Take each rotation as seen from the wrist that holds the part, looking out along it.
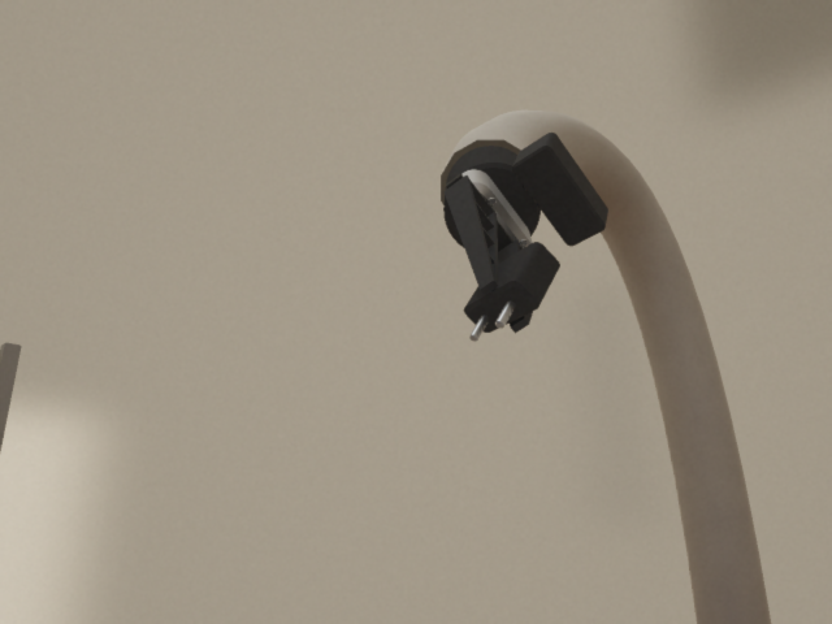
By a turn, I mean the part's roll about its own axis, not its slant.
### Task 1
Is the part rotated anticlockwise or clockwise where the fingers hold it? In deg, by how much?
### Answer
Clockwise, 7.5 degrees
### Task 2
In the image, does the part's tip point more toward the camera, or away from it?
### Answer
Toward
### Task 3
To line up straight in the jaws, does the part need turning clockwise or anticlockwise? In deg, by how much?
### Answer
Anticlockwise, 7.5 degrees
